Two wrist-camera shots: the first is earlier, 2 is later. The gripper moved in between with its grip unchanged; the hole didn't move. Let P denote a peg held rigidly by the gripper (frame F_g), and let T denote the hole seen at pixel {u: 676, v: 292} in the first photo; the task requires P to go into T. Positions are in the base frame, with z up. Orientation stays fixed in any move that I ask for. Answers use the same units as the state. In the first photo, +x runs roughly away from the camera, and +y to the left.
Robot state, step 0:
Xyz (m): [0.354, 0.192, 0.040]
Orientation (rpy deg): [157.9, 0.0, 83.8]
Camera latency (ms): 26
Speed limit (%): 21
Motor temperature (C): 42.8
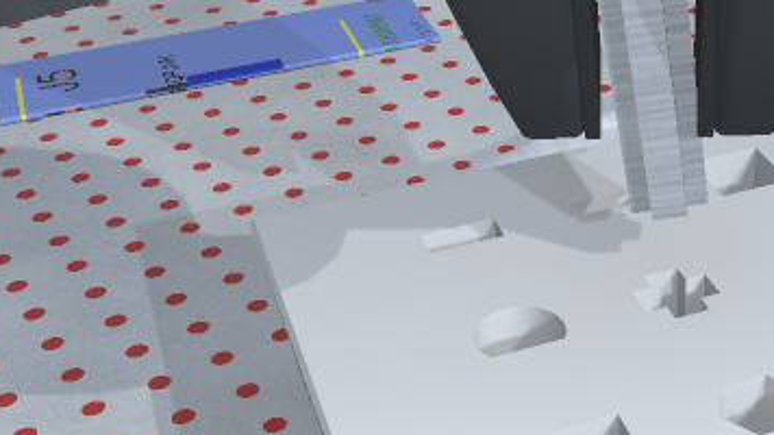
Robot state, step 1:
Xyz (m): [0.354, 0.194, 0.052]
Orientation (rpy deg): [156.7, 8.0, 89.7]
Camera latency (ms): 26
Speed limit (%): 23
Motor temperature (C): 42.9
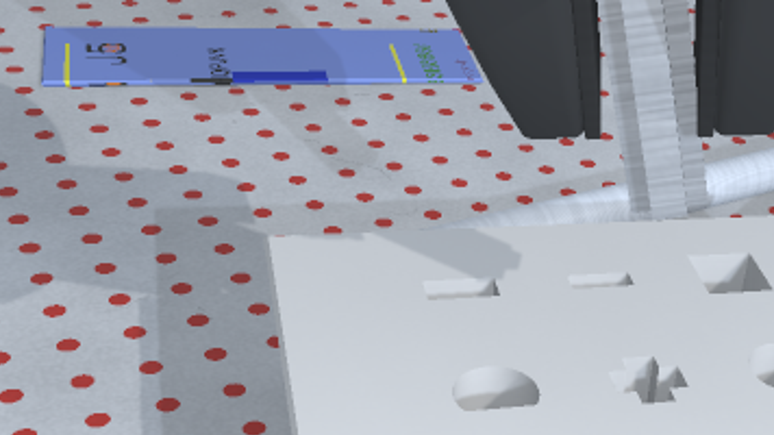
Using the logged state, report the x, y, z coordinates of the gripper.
[0.354, 0.194, 0.052]
